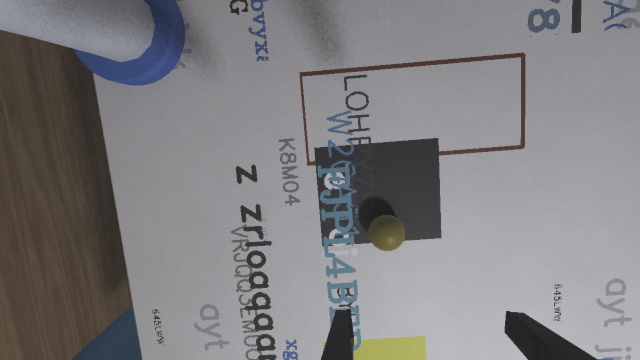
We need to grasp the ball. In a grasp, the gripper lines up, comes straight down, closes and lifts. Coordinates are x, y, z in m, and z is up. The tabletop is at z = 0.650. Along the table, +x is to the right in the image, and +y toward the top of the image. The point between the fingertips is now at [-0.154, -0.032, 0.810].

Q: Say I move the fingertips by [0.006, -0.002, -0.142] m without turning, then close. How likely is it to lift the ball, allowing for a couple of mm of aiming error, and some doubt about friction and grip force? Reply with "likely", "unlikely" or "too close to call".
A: likely

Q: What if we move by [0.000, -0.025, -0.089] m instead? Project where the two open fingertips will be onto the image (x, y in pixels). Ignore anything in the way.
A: [342, 283] and [438, 284]

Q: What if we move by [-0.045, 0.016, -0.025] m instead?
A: [260, 263] and [393, 264]
